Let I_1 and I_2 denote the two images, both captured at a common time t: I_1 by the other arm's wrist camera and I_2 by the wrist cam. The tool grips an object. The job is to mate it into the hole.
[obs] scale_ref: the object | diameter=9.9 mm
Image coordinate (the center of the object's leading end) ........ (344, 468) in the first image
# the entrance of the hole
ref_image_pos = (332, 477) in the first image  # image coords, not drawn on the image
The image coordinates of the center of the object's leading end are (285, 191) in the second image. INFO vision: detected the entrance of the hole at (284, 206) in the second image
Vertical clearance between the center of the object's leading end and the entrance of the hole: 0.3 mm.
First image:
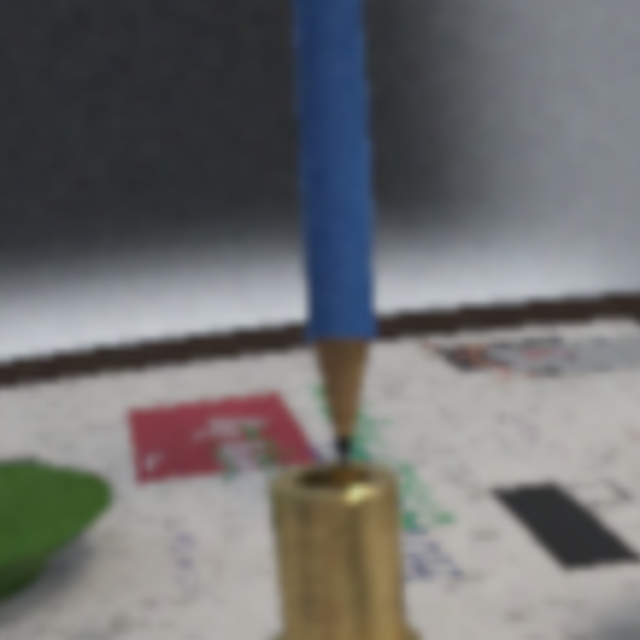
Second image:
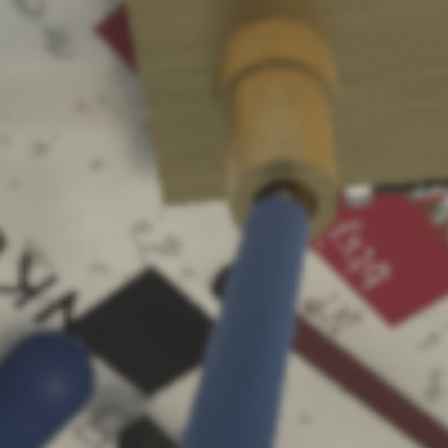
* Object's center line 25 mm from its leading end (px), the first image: (339, 292)
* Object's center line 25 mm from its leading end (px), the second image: (273, 245)
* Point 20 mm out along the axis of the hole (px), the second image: (291, 290)
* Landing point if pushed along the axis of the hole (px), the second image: (285, 189)
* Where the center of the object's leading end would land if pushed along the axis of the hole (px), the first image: (344, 470)

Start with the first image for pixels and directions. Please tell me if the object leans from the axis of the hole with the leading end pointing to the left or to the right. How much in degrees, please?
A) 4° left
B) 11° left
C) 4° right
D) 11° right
A

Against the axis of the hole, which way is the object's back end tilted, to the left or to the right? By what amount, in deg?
4° right

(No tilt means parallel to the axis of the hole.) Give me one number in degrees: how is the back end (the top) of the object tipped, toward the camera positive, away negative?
-21°

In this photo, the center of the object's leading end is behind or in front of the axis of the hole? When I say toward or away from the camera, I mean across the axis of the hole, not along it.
Behind

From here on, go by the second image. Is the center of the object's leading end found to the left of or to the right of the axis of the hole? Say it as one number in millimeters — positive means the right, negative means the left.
+0.4
